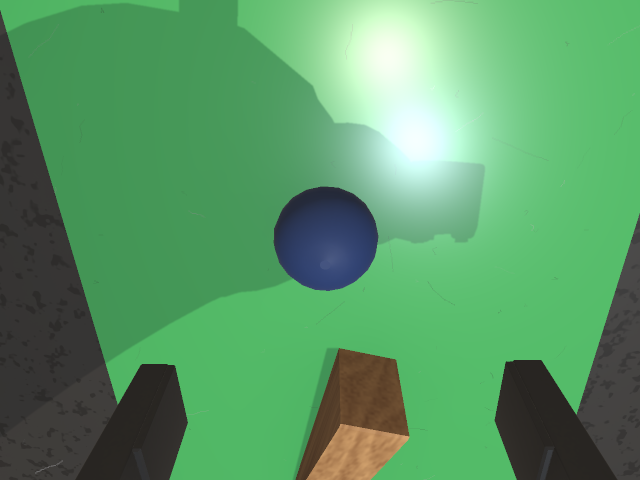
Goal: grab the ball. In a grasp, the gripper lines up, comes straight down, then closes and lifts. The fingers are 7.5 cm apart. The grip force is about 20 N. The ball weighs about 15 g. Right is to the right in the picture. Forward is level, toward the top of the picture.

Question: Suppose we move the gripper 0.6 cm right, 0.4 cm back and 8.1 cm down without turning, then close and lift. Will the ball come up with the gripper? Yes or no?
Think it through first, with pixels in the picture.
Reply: Open fingertips: [254, 248] and [448, 244]
Their height above the table: 0.5 cm
Way in: clear.
The fingers overlap it by 3.2 cm from their tips.
Width at the pads: 3.5 cm
Once gripped, the pads press on it about 10° from head-on.
Weight: about 15 g
Center of mass: [325, 238], 1.0 cm horizontally from the middle of where it's gripped
The pads can hold that.
Answer: Yes
